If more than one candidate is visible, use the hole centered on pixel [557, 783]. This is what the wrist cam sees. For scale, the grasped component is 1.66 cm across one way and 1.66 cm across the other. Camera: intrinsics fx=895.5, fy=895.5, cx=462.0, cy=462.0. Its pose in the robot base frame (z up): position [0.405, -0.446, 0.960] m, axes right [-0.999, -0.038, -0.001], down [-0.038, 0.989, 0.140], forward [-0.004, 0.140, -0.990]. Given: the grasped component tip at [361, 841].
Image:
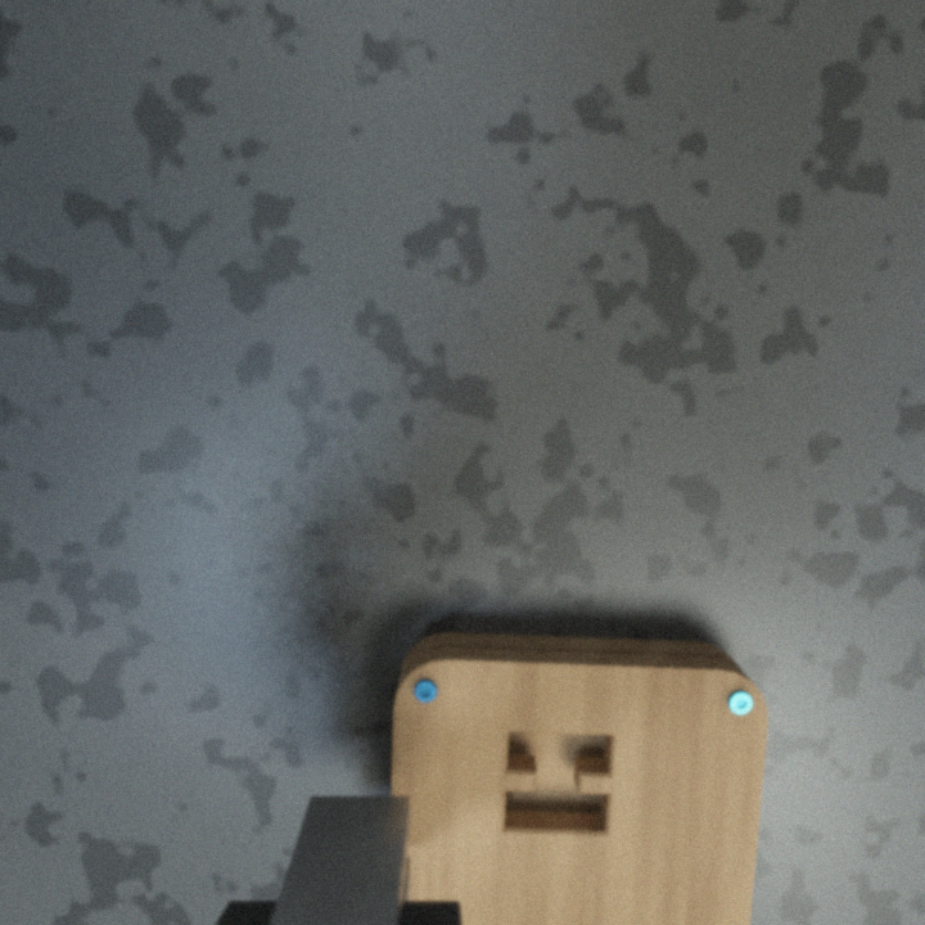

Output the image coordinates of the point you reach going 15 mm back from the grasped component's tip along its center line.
[350, 897]
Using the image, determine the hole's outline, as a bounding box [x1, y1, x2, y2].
[504, 732, 611, 833]
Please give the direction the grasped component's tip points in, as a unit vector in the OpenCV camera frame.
[0.00, -0.16, 0.99]
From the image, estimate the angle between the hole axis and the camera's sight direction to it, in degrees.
28.3
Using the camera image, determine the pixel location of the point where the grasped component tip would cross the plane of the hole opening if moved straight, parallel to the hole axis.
[367, 812]
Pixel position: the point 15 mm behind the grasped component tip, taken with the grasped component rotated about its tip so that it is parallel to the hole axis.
[350, 896]
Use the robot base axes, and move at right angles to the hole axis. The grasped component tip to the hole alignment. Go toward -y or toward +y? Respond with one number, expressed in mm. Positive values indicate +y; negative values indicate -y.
-7
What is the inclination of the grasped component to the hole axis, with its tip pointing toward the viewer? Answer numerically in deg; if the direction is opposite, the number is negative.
1.0
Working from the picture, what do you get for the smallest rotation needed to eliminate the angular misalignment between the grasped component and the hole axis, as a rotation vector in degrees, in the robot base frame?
[1, 0, 0]
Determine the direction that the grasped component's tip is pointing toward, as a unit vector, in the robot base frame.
[0.00, -0.02, -1.00]
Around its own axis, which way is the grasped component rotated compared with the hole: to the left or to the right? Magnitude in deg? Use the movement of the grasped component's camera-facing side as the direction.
2.2 degrees left
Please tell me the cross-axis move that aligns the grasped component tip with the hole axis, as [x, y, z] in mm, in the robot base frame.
[-33.9, -6.8, 0.0]
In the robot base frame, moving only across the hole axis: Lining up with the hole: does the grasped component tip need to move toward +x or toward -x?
-x
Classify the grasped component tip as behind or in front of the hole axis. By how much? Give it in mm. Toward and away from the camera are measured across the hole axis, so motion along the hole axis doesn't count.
6 mm behind
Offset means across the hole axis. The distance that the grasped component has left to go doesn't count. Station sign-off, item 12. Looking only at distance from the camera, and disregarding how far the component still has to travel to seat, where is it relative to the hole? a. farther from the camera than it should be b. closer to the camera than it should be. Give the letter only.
a
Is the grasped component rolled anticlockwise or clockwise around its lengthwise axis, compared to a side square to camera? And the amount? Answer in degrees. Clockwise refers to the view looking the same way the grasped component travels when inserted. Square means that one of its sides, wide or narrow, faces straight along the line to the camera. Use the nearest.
11.1 degrees anticlockwise
